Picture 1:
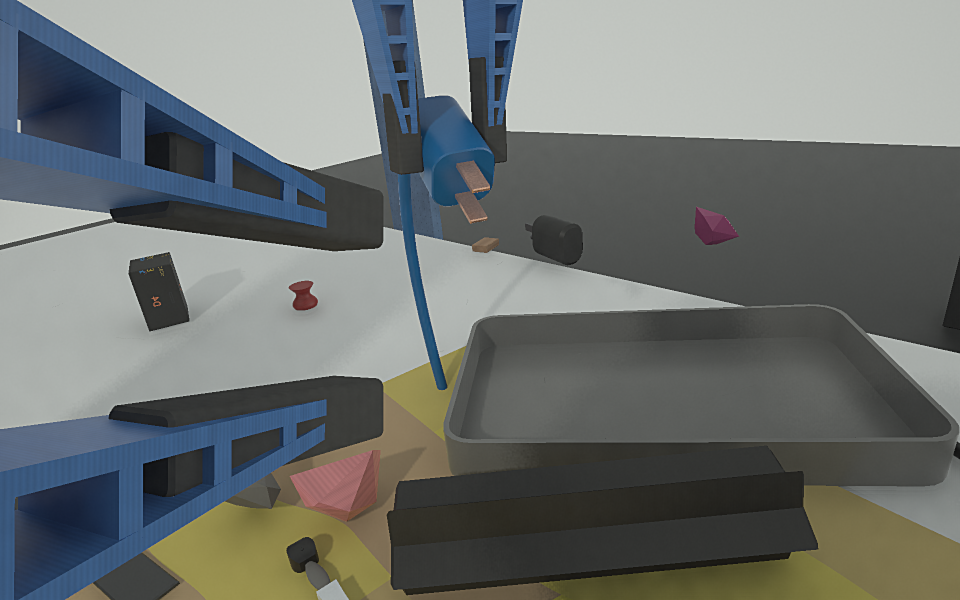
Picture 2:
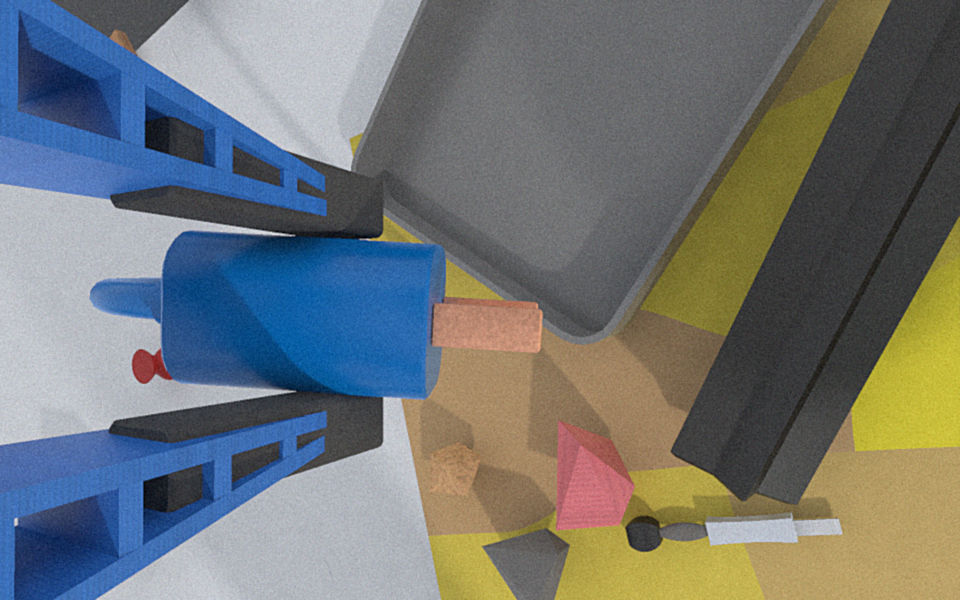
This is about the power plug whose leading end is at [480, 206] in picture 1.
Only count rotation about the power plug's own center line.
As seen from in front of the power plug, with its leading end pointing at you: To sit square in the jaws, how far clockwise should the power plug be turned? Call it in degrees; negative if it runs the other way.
+6
